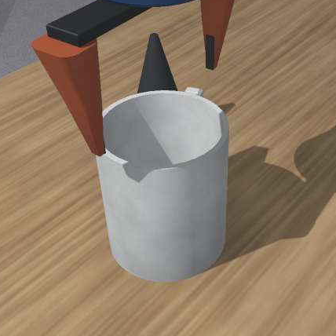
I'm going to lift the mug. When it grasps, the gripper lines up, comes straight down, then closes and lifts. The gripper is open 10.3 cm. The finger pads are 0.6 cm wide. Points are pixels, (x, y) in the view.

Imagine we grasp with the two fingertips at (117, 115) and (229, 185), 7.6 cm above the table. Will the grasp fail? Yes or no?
No
